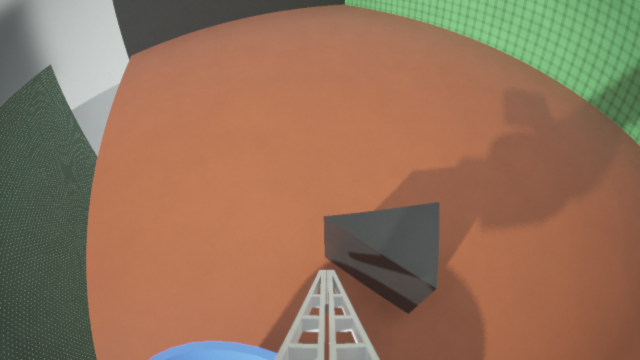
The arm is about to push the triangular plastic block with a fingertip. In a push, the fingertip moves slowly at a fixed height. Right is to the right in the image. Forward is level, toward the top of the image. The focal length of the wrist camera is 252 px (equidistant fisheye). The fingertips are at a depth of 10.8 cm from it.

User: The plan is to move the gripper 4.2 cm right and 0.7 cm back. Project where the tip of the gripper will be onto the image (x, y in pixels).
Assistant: (419, 283)

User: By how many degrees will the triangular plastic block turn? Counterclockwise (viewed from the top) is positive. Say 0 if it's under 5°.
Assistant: 13

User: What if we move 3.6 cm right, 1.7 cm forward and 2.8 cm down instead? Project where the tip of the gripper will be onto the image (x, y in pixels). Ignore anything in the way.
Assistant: (387, 263)

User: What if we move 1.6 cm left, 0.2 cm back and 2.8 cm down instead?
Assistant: (298, 297)

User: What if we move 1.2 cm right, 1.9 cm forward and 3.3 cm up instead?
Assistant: (356, 194)
